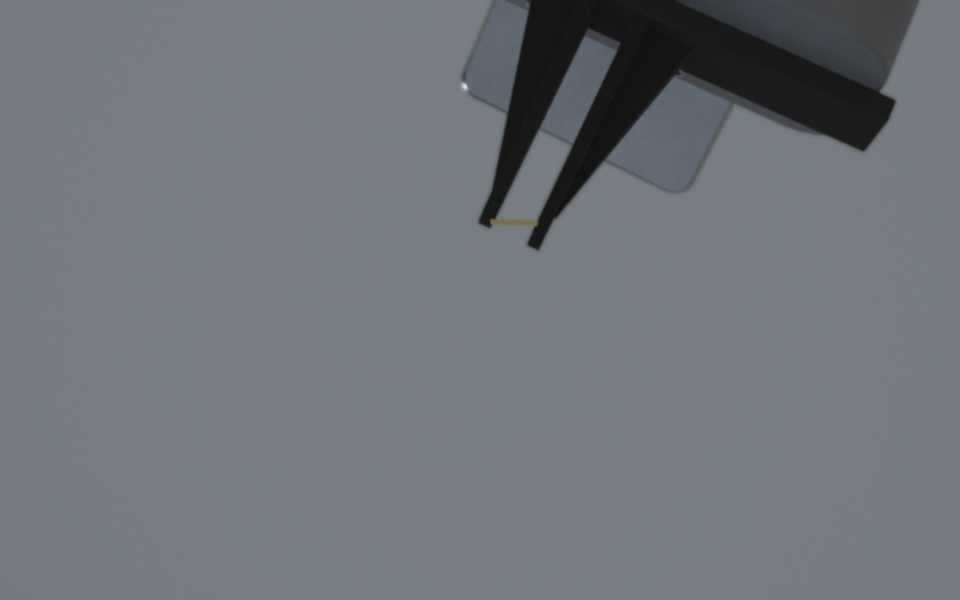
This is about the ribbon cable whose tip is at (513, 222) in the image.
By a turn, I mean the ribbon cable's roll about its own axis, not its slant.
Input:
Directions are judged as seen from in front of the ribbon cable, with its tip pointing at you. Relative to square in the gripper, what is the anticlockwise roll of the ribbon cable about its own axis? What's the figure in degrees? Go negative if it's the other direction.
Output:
+22
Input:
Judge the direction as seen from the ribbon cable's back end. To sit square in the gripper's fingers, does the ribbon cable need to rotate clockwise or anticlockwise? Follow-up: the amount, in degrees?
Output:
Anticlockwise, 22 degrees
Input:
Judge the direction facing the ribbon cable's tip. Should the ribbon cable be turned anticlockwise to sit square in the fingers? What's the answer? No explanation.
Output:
No
